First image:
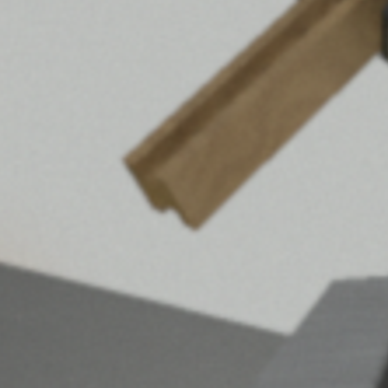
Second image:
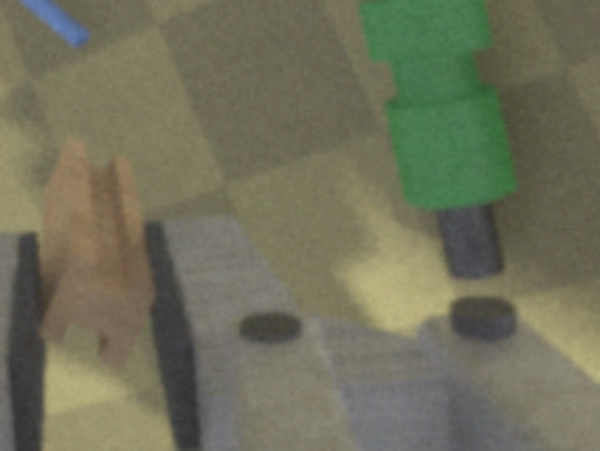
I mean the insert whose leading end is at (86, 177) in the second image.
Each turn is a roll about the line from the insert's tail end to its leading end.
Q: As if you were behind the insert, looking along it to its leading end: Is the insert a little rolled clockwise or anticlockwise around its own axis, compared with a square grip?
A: Clockwise
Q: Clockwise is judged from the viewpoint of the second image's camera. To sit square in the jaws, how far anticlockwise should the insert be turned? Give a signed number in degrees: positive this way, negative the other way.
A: 27.3
